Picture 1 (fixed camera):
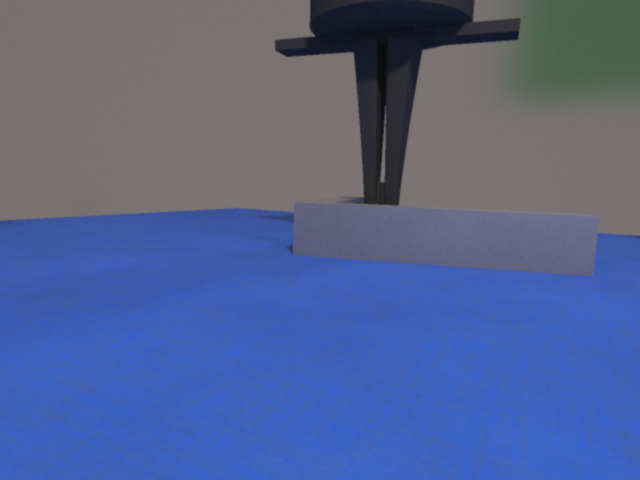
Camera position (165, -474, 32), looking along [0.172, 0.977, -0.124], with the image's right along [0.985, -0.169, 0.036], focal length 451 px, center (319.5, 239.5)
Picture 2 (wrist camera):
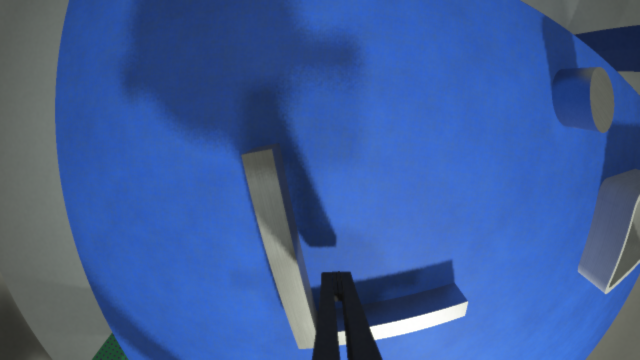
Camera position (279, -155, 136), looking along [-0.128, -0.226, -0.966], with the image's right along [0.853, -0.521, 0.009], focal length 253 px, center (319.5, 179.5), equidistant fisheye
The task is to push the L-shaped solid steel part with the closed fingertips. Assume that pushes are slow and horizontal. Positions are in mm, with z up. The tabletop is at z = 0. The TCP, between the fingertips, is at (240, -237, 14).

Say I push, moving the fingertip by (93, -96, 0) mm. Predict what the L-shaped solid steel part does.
It slides along with almost no turn.

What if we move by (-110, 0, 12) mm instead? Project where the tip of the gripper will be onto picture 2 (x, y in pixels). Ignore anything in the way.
(202, 339)
